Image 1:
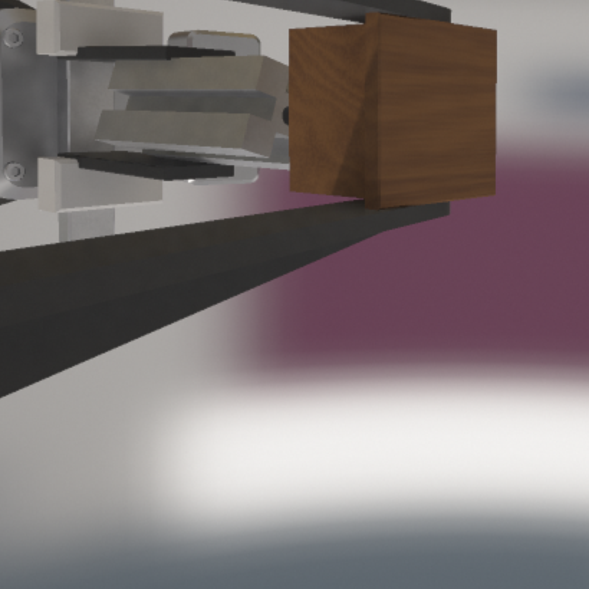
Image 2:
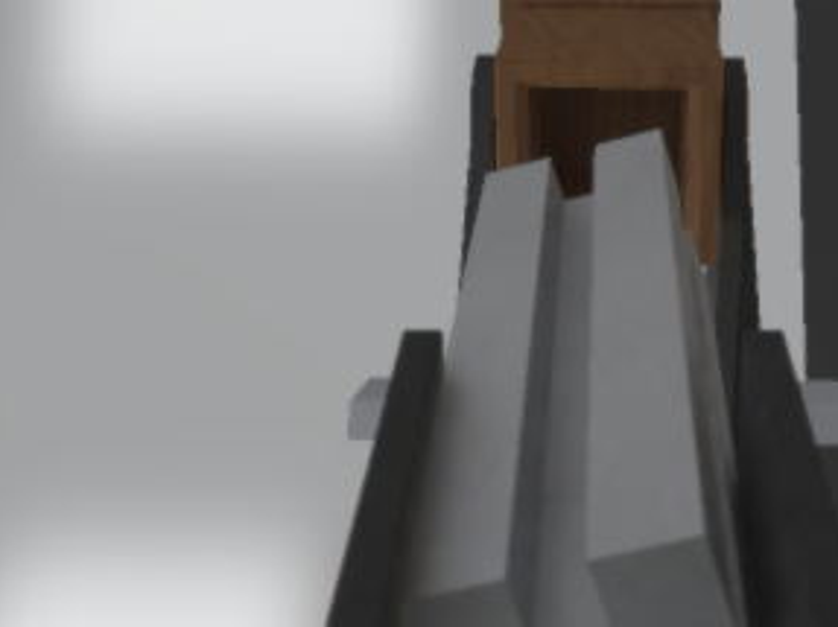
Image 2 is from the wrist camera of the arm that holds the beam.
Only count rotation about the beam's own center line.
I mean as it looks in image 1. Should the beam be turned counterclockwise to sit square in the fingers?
Yes
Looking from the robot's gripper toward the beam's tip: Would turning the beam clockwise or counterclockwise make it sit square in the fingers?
Clockwise
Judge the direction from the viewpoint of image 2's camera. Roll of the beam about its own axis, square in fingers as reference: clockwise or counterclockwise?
Counterclockwise
